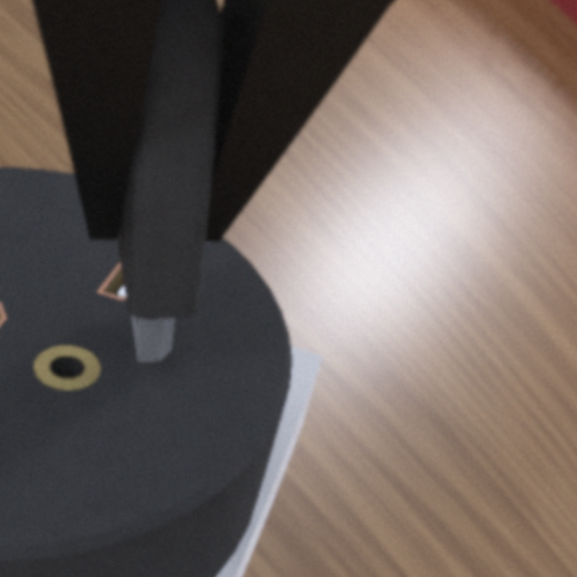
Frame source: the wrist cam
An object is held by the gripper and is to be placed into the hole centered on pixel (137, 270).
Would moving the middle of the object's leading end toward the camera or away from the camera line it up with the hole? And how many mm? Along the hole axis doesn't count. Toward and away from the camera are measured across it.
Away, 15.3 mm
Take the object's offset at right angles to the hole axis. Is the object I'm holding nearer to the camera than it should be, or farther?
It's nearer than it should be.
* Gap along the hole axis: 1.9 mm
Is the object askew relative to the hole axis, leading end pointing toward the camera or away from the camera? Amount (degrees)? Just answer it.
Away, 1°
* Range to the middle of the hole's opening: 13.3 cm
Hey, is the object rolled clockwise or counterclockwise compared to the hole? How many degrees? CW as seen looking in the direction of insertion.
Counterclockwise, 28°
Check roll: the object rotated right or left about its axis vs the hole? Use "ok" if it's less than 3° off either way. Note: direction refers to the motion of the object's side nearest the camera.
Right
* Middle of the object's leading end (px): (149, 327)
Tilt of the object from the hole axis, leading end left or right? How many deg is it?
Right, 2°
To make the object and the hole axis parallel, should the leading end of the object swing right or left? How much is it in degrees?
Left, 2°
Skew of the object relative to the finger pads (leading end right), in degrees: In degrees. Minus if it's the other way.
2
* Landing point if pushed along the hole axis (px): (148, 338)
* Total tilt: 2°
